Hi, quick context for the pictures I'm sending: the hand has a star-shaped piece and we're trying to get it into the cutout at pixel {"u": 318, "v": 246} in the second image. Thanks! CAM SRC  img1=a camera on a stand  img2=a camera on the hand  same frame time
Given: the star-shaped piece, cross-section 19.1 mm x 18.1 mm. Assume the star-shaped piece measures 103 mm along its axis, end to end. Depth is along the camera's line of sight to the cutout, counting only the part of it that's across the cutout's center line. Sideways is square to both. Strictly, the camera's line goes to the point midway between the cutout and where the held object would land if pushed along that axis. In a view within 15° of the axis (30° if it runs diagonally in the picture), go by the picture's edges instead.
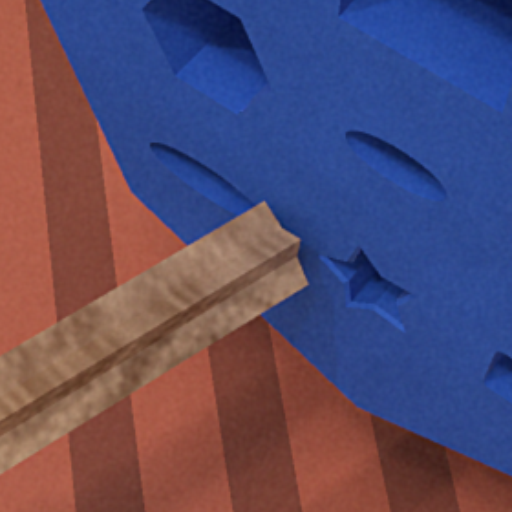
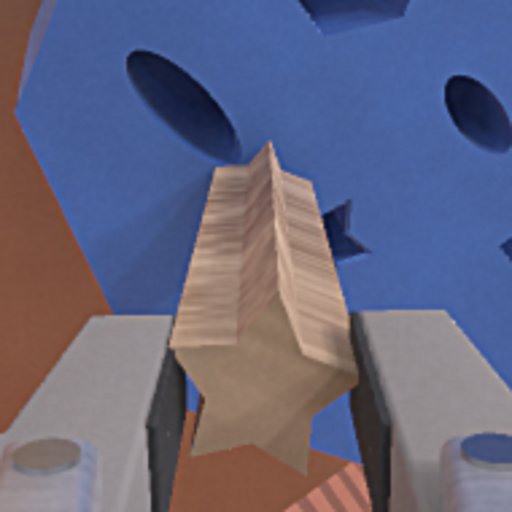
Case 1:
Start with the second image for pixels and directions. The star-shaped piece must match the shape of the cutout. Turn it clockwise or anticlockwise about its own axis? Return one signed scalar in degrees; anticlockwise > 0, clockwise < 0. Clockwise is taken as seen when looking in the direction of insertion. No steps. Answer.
-21
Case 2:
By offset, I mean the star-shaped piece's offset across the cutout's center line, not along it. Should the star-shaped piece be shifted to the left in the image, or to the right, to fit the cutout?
It should be shifted to the right.
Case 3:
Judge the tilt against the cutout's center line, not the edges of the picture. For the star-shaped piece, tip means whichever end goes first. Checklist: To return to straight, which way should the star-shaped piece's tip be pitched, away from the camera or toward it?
The tip should be pitched 16° toward the camera.
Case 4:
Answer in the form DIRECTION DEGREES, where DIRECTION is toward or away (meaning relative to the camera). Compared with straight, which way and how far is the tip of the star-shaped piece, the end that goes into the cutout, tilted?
away 16
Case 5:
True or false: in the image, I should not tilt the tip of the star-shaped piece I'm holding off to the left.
False
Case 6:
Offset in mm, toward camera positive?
18.7 mm
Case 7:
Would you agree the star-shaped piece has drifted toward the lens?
Yes
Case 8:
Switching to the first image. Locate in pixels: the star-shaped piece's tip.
(280, 244)
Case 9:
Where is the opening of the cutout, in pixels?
(368, 287)
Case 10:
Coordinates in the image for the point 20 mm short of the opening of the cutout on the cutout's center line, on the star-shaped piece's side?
(309, 357)
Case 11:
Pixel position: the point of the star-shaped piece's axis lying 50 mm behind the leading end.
(74, 368)
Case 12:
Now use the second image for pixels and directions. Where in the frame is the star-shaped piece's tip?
(261, 189)
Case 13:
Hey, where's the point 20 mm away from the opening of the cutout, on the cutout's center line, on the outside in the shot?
(338, 294)
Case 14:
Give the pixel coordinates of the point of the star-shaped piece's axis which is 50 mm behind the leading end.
(261, 253)
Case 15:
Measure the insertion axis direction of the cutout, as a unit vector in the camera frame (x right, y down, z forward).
[-0.11, -0.53, 0.84]
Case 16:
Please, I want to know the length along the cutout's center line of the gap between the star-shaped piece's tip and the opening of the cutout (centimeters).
0.28 cm
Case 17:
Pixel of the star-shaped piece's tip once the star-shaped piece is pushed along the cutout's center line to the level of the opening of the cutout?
(258, 184)
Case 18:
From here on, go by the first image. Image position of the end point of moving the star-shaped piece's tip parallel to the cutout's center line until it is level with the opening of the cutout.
(288, 235)
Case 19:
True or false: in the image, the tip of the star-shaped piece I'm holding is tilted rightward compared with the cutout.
True
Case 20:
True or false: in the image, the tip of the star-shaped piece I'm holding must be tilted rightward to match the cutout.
False
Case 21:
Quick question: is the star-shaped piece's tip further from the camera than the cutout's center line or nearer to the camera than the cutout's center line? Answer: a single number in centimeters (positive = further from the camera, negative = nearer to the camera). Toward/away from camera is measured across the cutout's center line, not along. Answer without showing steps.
0.53
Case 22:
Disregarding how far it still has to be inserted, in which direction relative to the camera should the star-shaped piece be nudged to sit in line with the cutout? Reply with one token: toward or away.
toward
